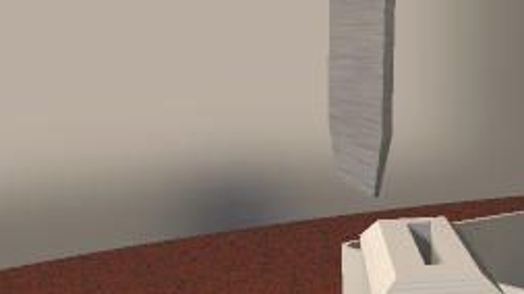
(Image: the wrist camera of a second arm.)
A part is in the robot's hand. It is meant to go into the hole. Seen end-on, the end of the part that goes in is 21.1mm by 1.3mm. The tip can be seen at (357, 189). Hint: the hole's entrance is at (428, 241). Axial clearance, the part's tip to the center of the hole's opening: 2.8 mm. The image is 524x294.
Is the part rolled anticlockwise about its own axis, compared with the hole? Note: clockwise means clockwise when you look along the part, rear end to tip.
Yes

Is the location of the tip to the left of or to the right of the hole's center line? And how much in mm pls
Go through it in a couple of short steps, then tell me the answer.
Tip at (357, 189), hole at (428, 241)
Gap along the axis ≈ 2.8 mm
Pushed straight in, it lands at (358, 210)
Its miss has a component of 68.3 px to the left
Scale that way ≈ 8.41 px/mm
Offset = 68.3 / 8.41 = 8.1 mm
Answer: 8.1 mm left

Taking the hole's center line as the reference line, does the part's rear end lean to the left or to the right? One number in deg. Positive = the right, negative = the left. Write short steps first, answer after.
Tip at (357, 189)
20 mm back along its center line: (359, 35)
If it were straight, that would be at (349, 35)
The difference has a component of 9.4 px to the right
At about 8.05 px/mm, that's 9.4 / 8.05 = 1.2 mm
Its rear end leans asin(1.2 / 20) = 3° that way, so its tip points to the left
Answer: 3

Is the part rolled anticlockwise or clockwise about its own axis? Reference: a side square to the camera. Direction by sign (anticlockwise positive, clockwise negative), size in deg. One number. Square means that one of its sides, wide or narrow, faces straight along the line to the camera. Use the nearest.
19

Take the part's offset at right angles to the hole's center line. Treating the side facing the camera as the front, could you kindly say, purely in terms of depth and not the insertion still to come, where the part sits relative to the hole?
Behind it

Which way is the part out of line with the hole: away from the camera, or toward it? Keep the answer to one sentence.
It is out of line away from the camera.
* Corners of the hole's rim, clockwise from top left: (406, 223), (430, 221), (455, 263), (425, 265)
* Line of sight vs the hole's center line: 78°
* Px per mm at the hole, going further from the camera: 1.9
